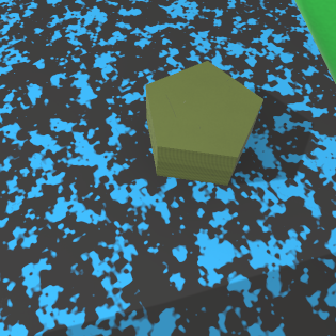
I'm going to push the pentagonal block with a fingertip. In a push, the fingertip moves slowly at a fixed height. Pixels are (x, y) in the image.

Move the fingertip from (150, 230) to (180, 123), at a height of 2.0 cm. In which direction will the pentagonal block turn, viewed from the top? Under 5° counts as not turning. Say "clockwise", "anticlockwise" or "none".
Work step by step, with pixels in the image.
In the image, it goes mostly up.
The center of mass is at (199, 124). Projected to the push's height, it's at (200, 115).
The push's line passes left of the center of mass.
Pushing up, left of the center of mass, turns it clockwise.
Answer: clockwise
